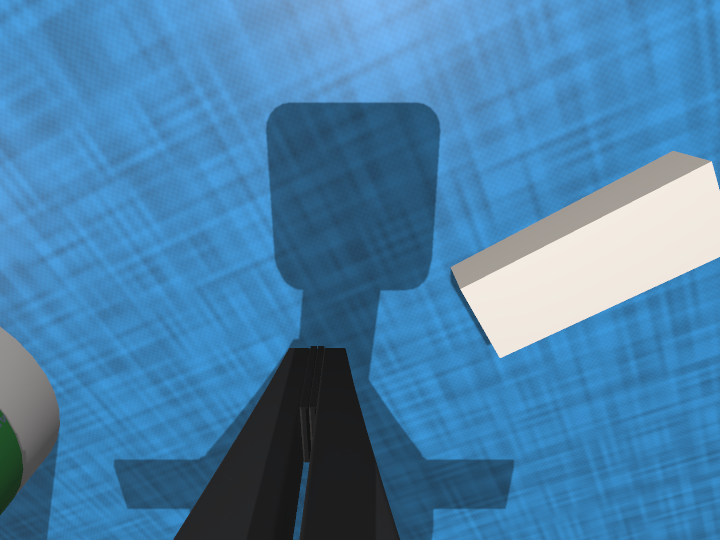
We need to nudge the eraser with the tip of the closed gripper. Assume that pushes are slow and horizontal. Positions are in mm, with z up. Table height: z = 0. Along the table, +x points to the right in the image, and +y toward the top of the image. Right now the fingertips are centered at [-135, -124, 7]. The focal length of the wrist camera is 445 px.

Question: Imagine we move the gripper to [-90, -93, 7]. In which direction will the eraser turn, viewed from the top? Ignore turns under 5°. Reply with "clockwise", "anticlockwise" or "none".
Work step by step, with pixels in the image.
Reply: The push goes from [318, 370] to [524, 252].
In the image, it goes mostly right.
The center of mass is at [582, 259].
The push's line passes above the center of mass.
Pushing right, above the center of mass, turns it clockwise.
Answer: clockwise
